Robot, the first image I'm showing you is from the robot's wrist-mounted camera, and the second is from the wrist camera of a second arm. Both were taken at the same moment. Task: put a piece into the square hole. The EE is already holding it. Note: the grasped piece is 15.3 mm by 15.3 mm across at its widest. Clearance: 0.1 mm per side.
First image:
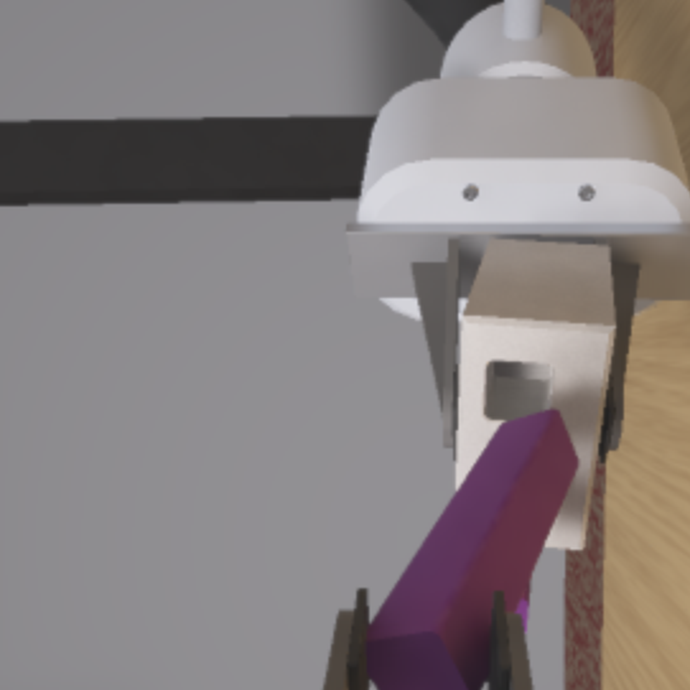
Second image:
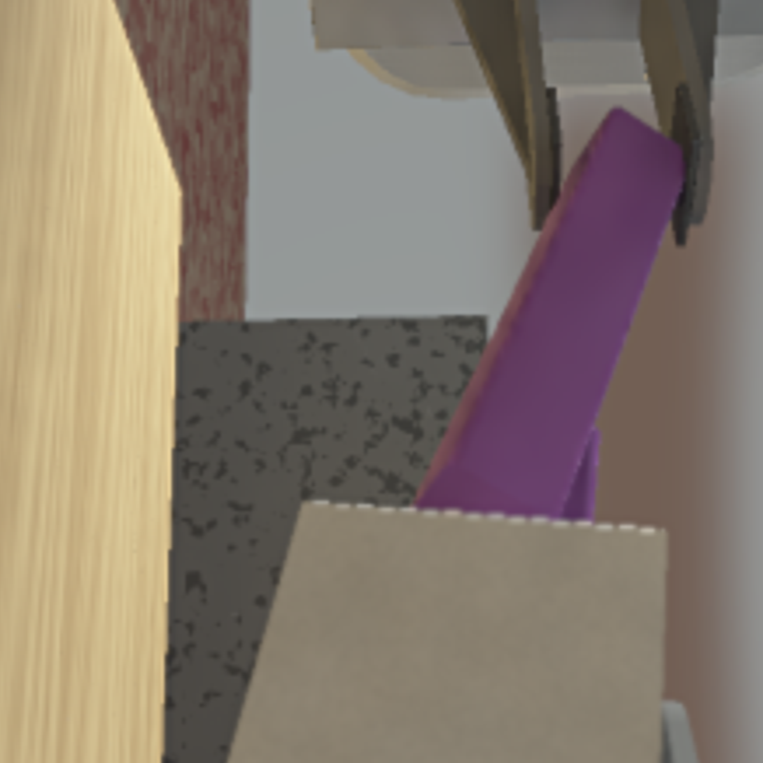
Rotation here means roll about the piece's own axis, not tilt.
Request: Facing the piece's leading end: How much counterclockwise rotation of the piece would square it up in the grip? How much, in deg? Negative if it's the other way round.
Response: 27
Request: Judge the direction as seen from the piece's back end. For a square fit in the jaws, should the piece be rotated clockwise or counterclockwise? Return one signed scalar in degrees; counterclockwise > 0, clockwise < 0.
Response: -27
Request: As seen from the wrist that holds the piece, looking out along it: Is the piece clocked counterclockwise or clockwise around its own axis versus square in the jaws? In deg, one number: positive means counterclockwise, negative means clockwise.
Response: 27
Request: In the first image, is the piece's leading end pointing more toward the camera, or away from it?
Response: Away
